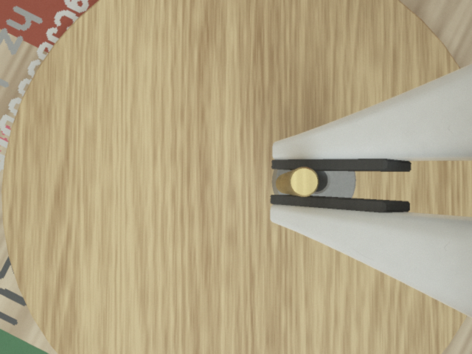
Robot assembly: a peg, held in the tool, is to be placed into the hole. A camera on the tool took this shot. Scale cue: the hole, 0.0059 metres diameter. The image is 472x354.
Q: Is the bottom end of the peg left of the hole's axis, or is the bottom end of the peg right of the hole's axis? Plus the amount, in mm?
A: Left, 7.8 mm

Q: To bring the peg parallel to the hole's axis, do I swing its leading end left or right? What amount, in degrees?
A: Left, 1°

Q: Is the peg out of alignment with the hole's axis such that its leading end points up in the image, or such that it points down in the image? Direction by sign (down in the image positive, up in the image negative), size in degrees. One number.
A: -1

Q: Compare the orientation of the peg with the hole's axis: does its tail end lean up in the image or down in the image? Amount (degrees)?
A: Down, 1°

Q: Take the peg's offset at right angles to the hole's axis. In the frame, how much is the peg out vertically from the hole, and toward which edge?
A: 1.0 mm, toward the bottom edge

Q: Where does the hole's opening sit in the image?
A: (316, 179)

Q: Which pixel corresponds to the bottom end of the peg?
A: (285, 183)

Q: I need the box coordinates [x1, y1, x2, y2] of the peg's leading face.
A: [275, 173, 295, 193]

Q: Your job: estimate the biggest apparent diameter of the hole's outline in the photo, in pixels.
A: 24 px

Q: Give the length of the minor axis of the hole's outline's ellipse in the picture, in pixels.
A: 24 px

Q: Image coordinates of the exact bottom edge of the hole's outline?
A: (316, 191)

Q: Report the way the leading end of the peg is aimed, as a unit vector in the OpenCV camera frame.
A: [0.02, 0.02, 1.00]

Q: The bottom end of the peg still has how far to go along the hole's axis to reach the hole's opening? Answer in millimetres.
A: Can't tell exactly from nearly end-on: roughly 0 to 13 mm. A side view would settle it.

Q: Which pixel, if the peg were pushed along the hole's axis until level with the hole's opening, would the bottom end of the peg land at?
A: (285, 183)
